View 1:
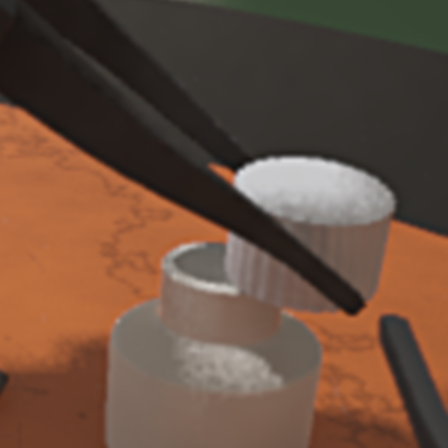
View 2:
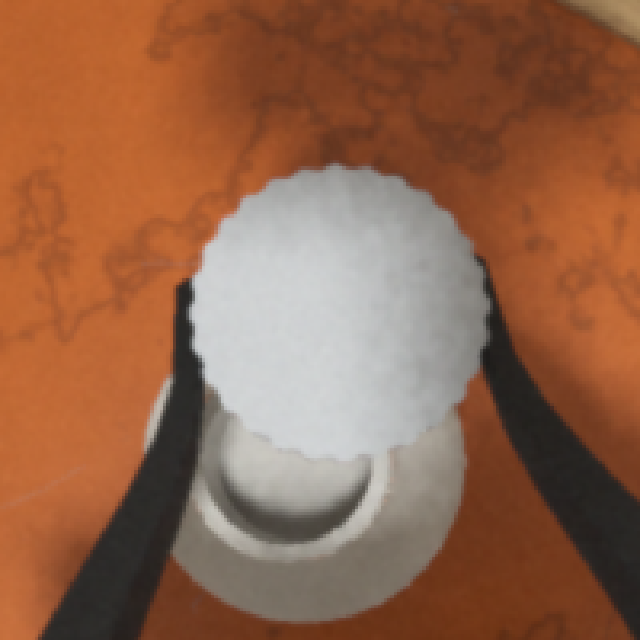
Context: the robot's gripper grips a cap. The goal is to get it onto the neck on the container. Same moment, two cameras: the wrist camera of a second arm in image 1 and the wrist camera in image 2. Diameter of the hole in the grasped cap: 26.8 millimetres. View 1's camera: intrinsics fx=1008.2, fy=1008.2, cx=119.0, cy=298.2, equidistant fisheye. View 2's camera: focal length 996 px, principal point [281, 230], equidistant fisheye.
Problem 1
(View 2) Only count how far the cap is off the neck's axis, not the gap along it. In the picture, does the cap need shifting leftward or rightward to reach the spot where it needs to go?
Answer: It needs shifting leftward.

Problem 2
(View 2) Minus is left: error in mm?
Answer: 6 mm

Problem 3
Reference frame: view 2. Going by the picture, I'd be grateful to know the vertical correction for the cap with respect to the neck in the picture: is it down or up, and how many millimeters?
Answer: Down, 15 mm

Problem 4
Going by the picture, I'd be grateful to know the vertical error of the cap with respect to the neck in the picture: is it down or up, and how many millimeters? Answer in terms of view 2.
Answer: Up, 15 mm

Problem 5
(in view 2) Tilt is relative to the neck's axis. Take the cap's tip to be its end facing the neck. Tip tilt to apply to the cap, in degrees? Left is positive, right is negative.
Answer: -5.5°
